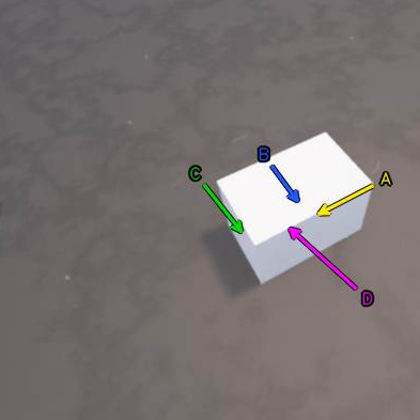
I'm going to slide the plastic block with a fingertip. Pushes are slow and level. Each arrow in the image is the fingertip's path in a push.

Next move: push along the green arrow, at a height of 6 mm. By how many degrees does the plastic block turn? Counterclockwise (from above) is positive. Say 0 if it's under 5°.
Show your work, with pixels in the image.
The push goes from (204, 185) to (241, 231).
In the image, it goes mostly down.
The center of mass is at (294, 206). Projected to the push's height, it's at (294, 221).
The push's line passes left of the center of mass.
Pushing down, left of the center of mass, turns it counterclockwise.
Answer: 31
